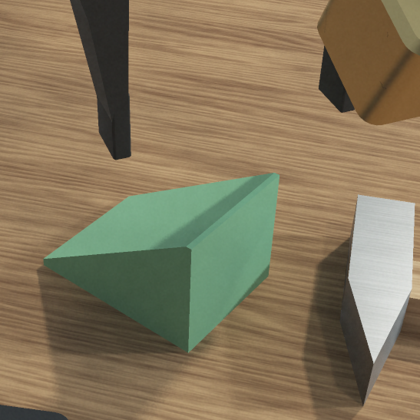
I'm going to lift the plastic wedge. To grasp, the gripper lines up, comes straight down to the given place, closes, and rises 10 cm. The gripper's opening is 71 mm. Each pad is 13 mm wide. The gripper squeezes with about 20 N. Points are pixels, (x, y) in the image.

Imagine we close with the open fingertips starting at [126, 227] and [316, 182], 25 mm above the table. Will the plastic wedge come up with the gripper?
No
